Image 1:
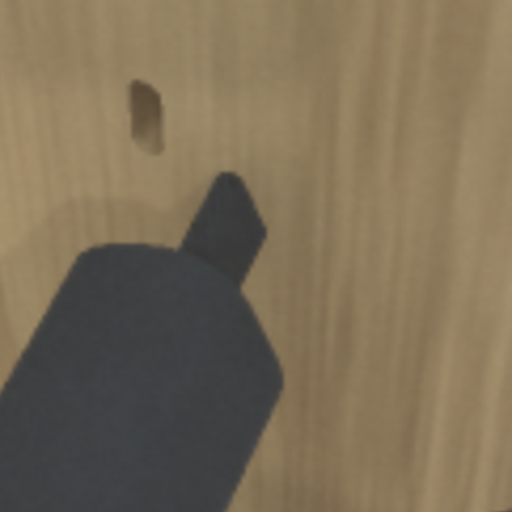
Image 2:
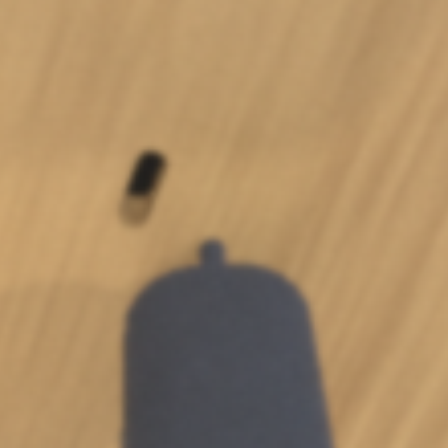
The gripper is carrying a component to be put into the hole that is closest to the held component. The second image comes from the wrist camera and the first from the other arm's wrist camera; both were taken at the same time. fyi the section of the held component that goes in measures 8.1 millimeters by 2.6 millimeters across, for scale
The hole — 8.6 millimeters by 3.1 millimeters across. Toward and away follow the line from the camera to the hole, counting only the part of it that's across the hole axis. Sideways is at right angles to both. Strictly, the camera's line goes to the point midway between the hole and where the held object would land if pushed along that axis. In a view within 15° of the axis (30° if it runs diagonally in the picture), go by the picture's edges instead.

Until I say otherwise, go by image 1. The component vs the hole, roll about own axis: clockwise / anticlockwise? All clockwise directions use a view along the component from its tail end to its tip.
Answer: Anticlockwise
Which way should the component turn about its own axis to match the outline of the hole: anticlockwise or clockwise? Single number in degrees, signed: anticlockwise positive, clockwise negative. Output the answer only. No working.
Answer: -21
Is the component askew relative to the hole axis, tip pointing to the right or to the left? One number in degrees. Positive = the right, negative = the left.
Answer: -4
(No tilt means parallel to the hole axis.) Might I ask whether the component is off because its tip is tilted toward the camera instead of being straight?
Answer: No
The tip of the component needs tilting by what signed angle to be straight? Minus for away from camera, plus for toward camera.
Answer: +2°
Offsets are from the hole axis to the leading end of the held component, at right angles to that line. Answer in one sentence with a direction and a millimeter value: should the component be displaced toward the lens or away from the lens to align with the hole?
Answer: It should be displaced 1.8 mm toward the lens.
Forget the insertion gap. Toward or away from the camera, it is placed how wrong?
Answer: Too far away from the camera
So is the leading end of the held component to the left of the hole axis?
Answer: No
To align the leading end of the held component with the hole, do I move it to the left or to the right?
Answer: Left
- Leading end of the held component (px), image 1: x=242, y=205
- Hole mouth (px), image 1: x=146, y=118
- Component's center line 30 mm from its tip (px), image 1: x=100, y=479
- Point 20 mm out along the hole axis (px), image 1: x=26, y=287
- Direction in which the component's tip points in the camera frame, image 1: [0.34, -0.78, 0.52]
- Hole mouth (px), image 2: x=142, y=189
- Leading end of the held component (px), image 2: x=212, y=273
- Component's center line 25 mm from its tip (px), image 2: x=225, y=437
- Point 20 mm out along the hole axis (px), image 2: x=121, y=303
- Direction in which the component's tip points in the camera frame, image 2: [-0.06, -0.46, 0.89]
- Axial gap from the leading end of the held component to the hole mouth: 0.3 mm
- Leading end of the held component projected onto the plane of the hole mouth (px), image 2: x=212, y=271
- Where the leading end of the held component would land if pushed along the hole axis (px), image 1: x=244, y=202
